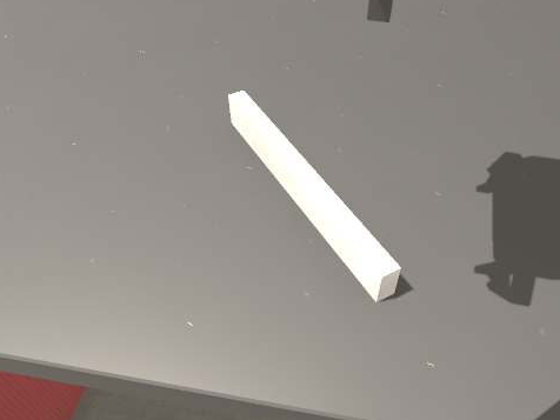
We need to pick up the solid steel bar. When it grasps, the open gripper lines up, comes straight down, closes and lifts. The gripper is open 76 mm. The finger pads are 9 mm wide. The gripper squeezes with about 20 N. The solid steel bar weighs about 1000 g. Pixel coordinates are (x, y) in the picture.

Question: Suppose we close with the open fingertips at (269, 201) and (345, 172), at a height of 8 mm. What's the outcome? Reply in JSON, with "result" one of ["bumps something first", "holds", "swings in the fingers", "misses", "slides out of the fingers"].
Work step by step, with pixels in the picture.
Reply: Way in: clear.
The fingers overlap it by 23 mm from their tips.
Width at the pads: 16 mm
Once gripped, the pads press on it head-on.
Weight: about 1000 g
Center of mass: (301, 182), 1 mm horizontally from the middle of where it's gripped
The pads can hold that.
Answer: {"result": "holds"}
